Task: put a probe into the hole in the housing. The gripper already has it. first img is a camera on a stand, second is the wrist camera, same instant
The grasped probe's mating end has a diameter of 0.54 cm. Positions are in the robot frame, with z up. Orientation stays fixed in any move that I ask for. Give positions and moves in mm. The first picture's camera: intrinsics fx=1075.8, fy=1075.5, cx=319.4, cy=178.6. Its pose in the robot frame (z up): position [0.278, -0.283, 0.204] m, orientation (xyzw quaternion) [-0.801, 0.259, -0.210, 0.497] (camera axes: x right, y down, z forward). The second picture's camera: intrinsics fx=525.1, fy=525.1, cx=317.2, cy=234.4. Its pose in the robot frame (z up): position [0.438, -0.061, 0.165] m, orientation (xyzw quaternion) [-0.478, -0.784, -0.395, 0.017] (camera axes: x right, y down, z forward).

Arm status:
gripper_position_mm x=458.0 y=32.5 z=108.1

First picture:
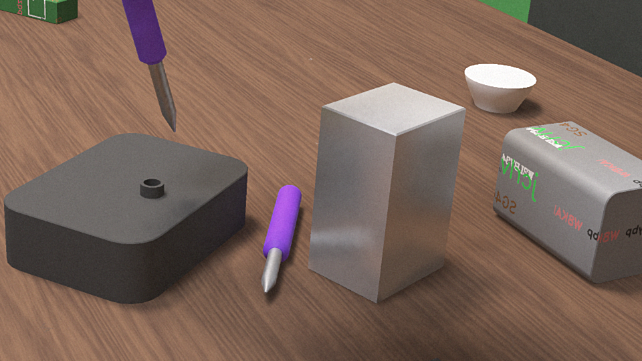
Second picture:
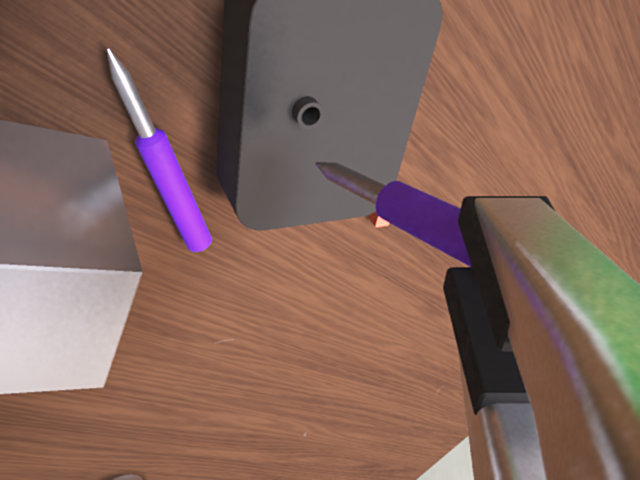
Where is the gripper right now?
x=458.0 y=32.5 z=108.1
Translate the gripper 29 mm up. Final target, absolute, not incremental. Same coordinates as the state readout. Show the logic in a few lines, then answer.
Now at x=458.0 y=32.5 z=108.1
Move by x=0.0 y=0.0 z=29.0
x: 458.0 + 0.0 = 458.0
y: 32.5 + 0.0 = 32.5
z: 108.1 + 29.0 = 137.1
So: x=458.0 y=32.5 z=137.1
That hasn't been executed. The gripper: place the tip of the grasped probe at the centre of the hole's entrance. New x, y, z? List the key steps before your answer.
Now at x=458.0 y=32.5 z=108.1
Move by x=-6.7 y=4.2 z=-20.9
x: 458.0 - 6.7 = 451.3
y: 32.5 + 4.2 = 36.7
z: 108.1 - 20.9 = 87.2
So: x=451.3 y=36.7 z=87.2
